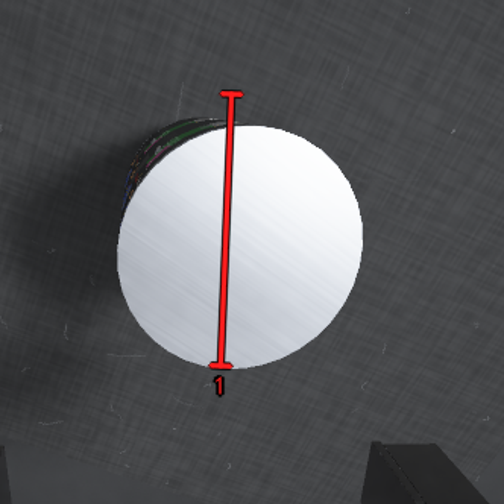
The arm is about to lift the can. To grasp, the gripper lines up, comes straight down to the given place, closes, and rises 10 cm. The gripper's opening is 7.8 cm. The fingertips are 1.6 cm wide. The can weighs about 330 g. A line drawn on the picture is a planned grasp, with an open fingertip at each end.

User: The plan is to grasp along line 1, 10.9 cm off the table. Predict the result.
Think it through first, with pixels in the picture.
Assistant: Open fingertips: [231, 94] and [220, 365]
Way in: clear.
The fingers overlap it by 1.3 cm from their tips.
Width at the pads: 6.5 cm
Once gripped, the pads press on it head-on.
Weight: about 330 g
Center of mass: [211, 218], 0.2 cm horizontally from the middle of where it's gripped
The pads can hold that.
Answer: It's held firmly, and lifts cleanly.
